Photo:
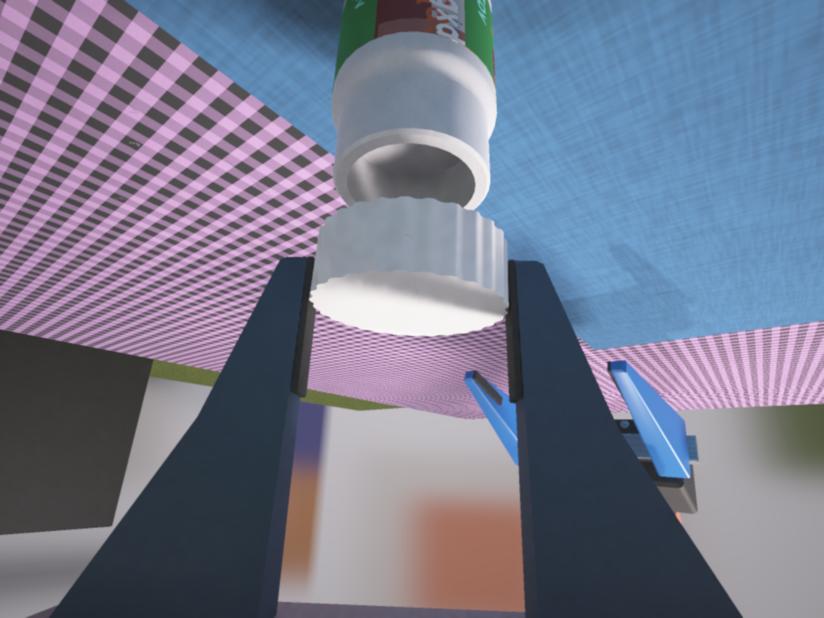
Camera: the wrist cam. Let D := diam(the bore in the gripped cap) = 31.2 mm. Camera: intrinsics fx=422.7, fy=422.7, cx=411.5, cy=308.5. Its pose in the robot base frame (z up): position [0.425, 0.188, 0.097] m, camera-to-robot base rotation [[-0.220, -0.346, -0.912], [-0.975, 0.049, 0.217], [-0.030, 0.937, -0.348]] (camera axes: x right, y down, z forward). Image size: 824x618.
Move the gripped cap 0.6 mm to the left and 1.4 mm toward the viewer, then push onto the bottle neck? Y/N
Yes. It's already straight, so go ahead.

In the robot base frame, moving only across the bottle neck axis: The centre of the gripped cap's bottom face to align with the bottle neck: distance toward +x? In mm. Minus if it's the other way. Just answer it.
1.5

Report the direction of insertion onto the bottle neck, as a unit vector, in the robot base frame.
[0.00, 0.00, -1.00]

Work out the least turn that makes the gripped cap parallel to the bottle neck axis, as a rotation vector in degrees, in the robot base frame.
[2, 1, 0]

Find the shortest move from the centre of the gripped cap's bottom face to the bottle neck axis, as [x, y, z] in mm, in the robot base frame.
[1.5, 0.3, 0.0]

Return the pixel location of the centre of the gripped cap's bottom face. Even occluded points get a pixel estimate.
(412, 249)

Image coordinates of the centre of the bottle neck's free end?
(411, 188)

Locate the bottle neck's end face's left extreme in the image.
(336, 186)

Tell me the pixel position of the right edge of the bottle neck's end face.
(485, 191)

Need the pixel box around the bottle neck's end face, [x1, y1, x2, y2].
[336, 134, 486, 227]

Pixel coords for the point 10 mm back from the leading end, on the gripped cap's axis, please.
(409, 298)

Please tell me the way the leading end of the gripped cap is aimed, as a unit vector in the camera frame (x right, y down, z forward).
[0.06, -0.95, 0.32]

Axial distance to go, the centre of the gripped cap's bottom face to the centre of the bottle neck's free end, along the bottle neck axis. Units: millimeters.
12.7 mm

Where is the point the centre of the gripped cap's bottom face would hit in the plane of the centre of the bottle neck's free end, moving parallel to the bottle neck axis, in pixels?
(414, 193)

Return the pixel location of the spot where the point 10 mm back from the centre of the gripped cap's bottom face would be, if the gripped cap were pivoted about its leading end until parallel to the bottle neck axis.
(410, 298)

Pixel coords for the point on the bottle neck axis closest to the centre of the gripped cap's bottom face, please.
(409, 245)
